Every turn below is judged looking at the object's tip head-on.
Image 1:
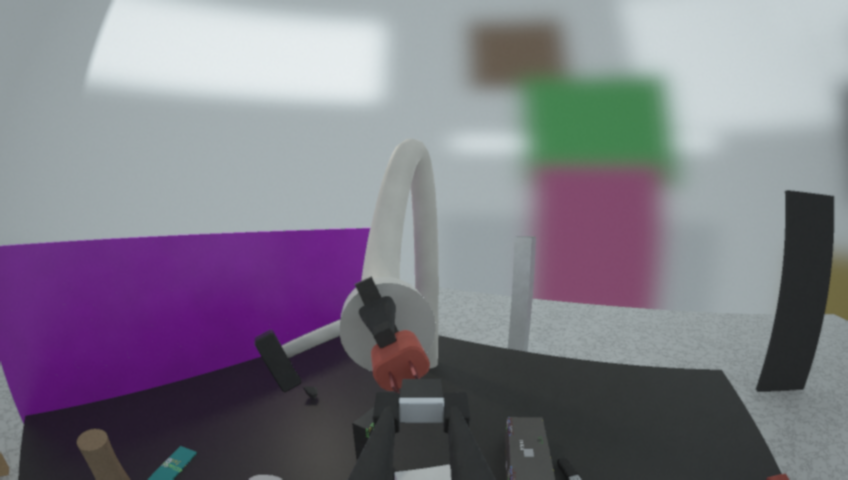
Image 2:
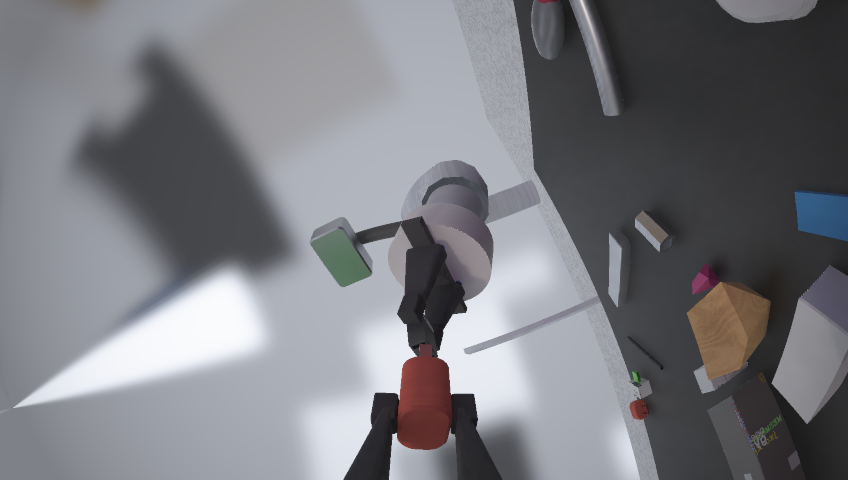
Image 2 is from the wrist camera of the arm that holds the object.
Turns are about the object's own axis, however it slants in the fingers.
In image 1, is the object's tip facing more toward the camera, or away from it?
toward
